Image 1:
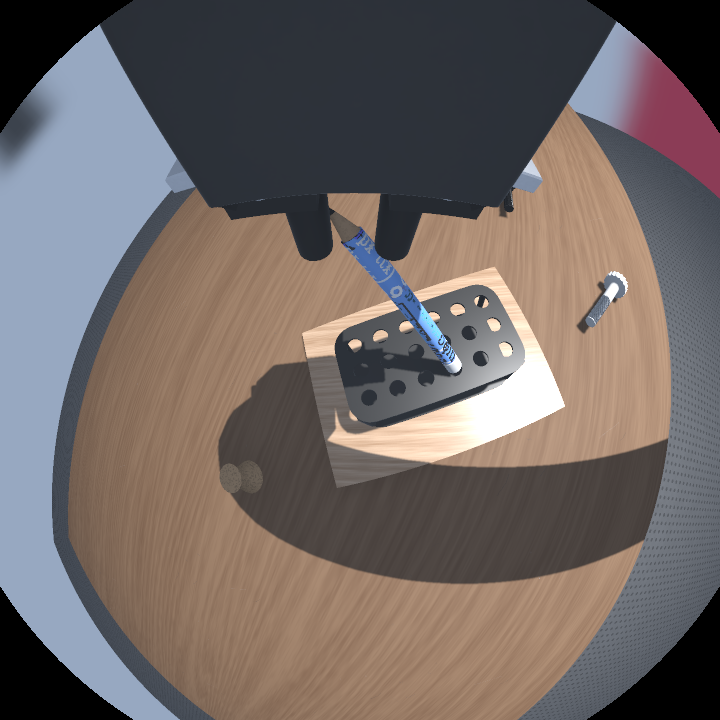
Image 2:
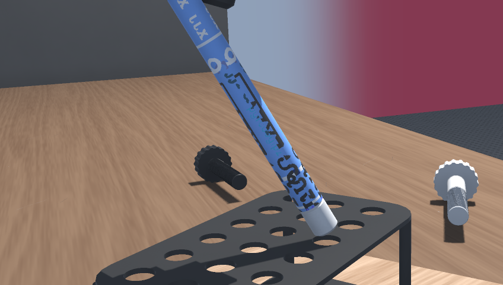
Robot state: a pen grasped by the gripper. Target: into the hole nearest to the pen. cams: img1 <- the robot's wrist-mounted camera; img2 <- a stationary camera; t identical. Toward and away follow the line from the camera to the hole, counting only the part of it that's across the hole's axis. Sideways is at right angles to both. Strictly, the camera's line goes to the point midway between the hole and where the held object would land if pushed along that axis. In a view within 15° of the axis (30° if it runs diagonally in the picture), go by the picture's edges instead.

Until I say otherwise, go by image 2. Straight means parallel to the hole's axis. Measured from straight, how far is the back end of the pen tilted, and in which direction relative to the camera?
6°, toward the camera
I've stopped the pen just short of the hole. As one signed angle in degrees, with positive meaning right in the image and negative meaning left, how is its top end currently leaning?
-28°
